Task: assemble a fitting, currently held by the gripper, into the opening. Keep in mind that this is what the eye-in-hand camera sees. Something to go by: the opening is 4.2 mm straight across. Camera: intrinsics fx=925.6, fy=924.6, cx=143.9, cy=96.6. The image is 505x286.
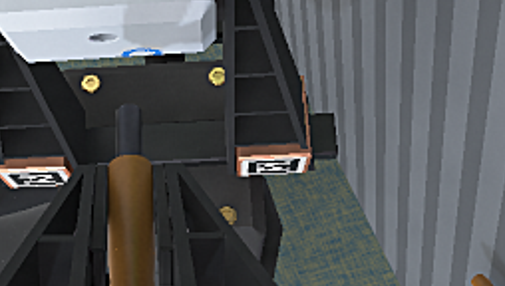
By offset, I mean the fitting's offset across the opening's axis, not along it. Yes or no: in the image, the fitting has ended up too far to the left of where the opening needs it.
No

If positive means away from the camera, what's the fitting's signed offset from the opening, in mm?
+3.4 mm

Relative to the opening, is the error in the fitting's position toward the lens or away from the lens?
Away from the lens

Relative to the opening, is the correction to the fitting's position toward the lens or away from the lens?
Toward the lens

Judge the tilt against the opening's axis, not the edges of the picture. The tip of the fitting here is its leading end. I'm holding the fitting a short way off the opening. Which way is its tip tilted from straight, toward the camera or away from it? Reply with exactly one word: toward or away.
away
